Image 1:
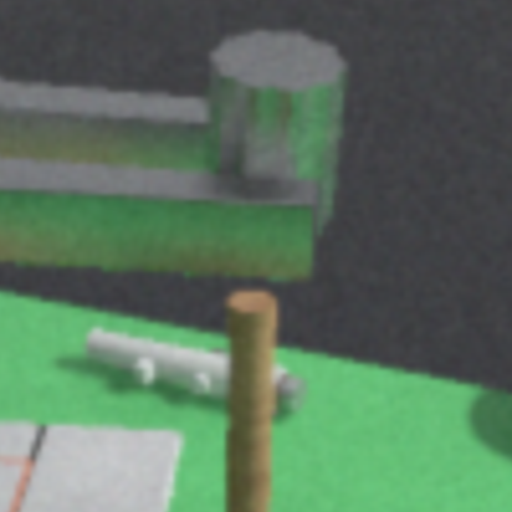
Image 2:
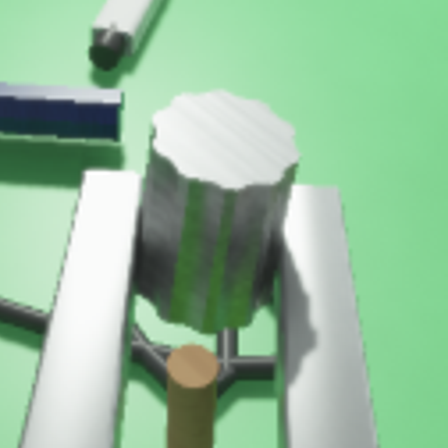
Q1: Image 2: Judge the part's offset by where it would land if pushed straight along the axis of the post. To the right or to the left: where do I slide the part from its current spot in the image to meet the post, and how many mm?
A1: To the left, 0.6 mm

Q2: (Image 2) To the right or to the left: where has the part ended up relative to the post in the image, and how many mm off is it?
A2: To the right, 0.6 mm

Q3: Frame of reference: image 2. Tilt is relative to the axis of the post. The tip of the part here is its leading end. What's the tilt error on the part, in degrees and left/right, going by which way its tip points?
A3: 5° left

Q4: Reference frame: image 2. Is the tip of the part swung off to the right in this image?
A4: No.

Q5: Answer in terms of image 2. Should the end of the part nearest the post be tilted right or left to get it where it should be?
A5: right

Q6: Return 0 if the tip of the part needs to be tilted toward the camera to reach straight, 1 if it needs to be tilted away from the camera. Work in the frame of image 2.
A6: 1

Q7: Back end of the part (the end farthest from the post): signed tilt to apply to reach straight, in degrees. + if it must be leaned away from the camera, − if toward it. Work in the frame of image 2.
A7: -3°

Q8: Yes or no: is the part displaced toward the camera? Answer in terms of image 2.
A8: No

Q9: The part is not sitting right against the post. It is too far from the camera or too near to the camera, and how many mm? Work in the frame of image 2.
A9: Too far from the camera, by 1.6 mm.
